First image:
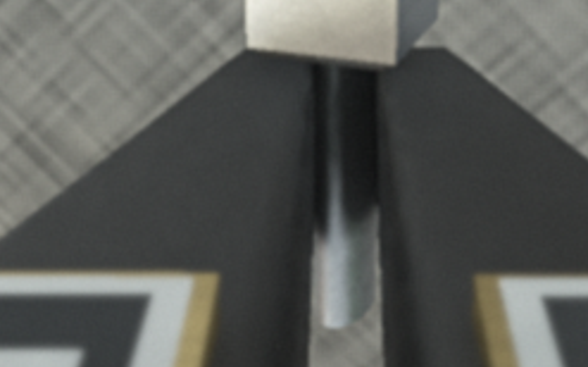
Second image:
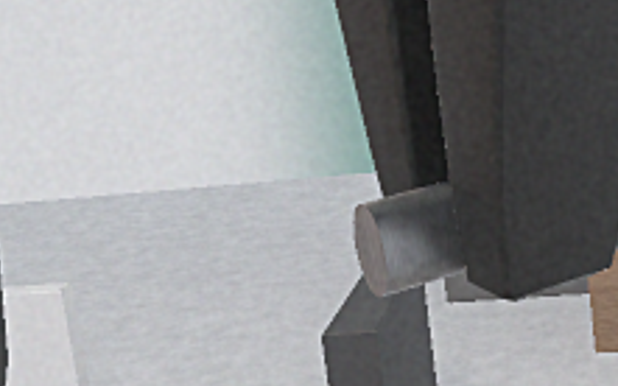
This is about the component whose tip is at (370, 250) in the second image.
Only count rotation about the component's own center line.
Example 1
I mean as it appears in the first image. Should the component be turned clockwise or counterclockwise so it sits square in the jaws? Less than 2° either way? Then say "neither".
counterclockwise
